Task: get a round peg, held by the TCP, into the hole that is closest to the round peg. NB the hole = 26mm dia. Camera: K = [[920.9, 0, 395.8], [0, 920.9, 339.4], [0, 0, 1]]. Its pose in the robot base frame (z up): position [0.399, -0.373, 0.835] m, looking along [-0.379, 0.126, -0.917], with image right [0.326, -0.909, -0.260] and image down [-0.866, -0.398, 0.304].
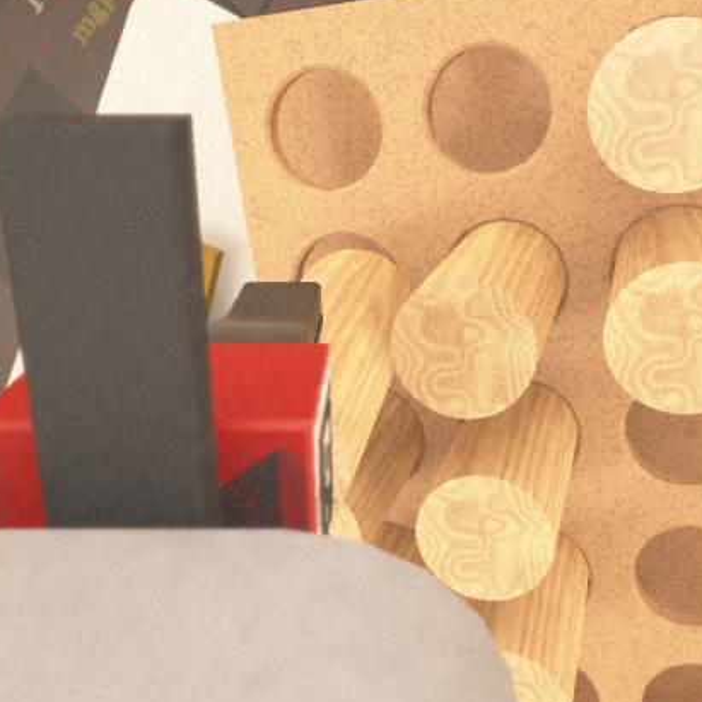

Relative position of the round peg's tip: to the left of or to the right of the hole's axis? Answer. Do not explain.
right
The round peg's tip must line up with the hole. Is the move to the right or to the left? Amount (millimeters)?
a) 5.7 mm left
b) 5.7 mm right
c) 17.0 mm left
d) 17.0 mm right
a
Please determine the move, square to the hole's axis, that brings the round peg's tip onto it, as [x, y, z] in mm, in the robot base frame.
[-2.0, 5.3, 0.0]
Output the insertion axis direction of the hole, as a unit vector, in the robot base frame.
[0.00, 0.00, -1.00]
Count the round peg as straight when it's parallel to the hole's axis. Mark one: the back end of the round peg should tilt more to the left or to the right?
left
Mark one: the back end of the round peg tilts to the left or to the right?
right
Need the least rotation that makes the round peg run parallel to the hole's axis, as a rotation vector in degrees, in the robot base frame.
[-7, -1, 0]
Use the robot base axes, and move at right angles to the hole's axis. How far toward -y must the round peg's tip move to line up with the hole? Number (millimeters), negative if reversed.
-5.3
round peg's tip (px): (356, 306)
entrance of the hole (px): (347, 291)
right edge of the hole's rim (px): (402, 295)
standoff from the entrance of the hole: 11.2 mm
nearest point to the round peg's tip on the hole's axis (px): (331, 304)
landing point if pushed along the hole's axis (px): (371, 293)
